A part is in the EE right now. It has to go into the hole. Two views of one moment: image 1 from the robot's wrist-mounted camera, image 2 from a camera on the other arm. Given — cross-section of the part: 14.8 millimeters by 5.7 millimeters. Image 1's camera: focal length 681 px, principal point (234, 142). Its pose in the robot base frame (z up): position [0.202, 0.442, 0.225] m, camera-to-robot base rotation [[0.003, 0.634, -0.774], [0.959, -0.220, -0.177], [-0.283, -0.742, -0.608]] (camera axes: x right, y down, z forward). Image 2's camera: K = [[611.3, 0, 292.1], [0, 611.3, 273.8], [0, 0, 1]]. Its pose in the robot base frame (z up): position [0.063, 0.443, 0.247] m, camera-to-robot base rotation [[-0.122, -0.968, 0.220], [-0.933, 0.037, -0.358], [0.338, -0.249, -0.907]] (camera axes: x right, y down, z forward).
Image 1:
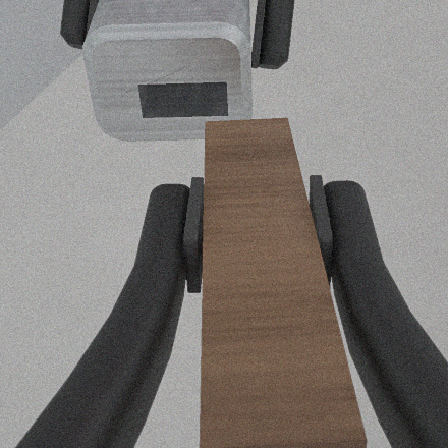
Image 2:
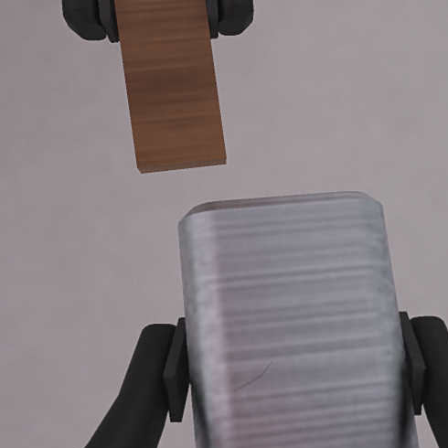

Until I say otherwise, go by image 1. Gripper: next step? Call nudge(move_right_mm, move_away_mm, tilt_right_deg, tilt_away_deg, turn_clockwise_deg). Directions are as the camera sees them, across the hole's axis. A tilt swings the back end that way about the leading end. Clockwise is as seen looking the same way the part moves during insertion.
nudge(-12.0, 1.2, -1, 12, 0)
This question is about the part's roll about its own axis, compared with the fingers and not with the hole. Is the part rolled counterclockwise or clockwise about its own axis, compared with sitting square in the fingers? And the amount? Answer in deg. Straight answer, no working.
0°
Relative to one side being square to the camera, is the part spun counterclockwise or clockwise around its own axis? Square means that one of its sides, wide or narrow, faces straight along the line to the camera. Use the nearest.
Clockwise
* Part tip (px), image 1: (246, 133)
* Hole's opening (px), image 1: (183, 100)
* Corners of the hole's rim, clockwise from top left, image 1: (137, 84), (226, 82), (228, 115), (142, 118)
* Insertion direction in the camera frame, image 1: [0.00, -0.62, 0.79]
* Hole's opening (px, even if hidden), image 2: (260, 224)
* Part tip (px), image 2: (183, 165)
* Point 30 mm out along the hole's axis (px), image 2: (243, 63)
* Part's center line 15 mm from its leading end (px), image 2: (171, 78)
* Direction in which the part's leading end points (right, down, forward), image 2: [0.13, 0.99, 0.01]
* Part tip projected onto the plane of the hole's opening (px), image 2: (188, 229)
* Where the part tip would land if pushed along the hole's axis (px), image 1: (246, 98)
